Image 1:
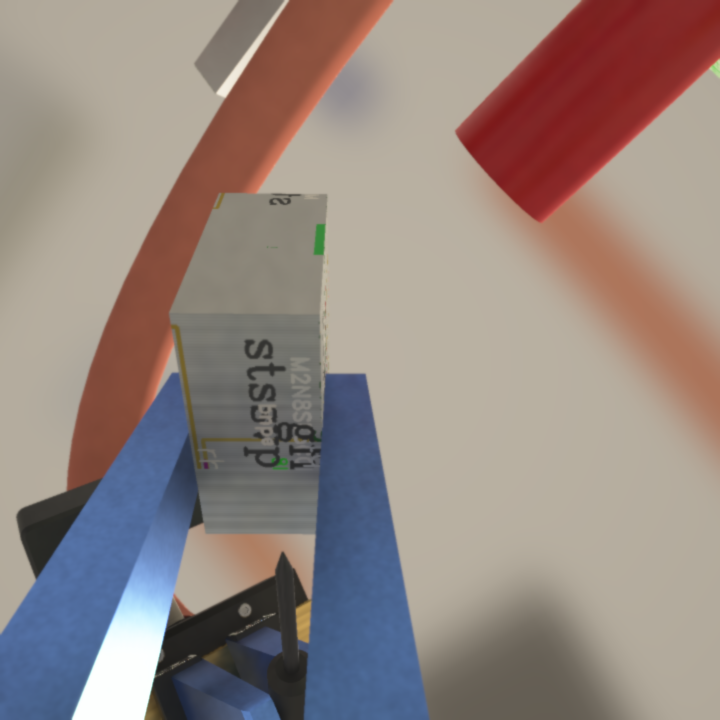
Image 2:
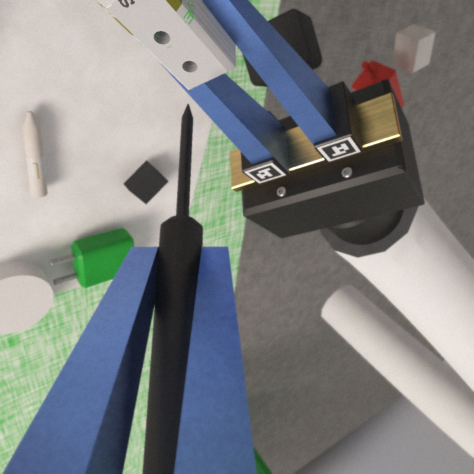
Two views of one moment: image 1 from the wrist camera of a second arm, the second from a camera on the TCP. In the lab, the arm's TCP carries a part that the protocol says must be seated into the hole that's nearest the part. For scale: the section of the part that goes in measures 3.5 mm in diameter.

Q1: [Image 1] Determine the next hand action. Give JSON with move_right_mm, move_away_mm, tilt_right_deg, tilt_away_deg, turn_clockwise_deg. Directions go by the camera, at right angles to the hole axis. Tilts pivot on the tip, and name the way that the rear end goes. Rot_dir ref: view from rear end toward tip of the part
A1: {"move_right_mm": 0.0, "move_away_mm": 0.0, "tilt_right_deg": 0, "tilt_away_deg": 0, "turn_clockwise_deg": 0}
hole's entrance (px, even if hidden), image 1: (278, 497)
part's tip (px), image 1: (282, 552)
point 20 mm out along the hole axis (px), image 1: (283, 570)
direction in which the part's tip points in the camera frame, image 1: [0.01, -0.82, -0.58]
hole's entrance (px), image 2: (189, 66)
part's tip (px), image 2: (188, 104)
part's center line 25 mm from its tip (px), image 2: (184, 176)
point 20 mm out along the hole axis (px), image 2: (187, 118)
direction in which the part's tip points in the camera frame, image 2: [0.00, -0.92, 0.39]
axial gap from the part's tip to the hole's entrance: 1.47 cm
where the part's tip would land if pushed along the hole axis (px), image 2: (189, 66)
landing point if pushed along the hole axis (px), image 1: (278, 497)
